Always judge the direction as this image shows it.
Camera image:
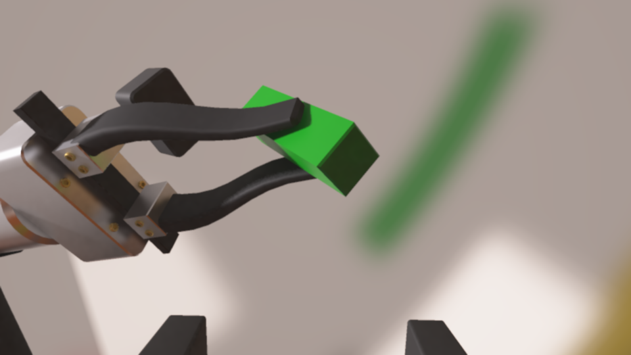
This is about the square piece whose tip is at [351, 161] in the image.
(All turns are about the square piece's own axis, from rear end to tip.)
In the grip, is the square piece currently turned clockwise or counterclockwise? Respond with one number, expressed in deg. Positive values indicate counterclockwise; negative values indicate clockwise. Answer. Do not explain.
13.1

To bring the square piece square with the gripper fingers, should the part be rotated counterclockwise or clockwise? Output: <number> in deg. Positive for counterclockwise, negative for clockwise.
-13.1
